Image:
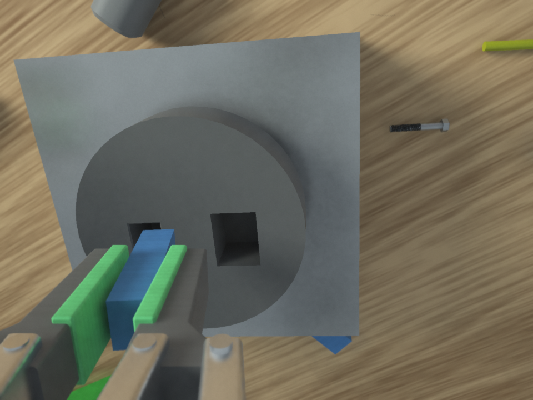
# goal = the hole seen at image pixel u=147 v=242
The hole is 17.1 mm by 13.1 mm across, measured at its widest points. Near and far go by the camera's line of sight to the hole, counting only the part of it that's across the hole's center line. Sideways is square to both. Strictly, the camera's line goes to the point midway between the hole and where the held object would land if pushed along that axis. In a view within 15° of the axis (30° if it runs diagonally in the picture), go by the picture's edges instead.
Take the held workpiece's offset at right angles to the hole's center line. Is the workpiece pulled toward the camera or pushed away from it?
pulled
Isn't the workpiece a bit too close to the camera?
Yes
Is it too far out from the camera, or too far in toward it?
Too far in toward the camera, 13.6 mm.
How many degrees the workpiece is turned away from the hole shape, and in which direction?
4° clockwise
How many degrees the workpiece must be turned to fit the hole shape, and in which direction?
4° counterclockwise
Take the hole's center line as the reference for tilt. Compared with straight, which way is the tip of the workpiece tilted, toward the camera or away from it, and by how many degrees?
Away from the camera, 8°
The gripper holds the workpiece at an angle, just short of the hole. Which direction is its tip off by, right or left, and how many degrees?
Left, 6 degrees
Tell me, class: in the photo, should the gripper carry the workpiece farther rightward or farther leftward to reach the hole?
It should carry it farther leftward.
